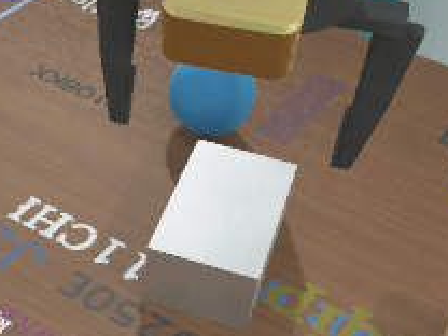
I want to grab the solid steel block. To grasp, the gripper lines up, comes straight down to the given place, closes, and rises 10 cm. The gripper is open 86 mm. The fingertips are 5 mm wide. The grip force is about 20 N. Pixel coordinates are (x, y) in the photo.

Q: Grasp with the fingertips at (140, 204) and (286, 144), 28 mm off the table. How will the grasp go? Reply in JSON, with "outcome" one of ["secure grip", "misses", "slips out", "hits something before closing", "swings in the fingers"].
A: {"outcome": "slips out"}
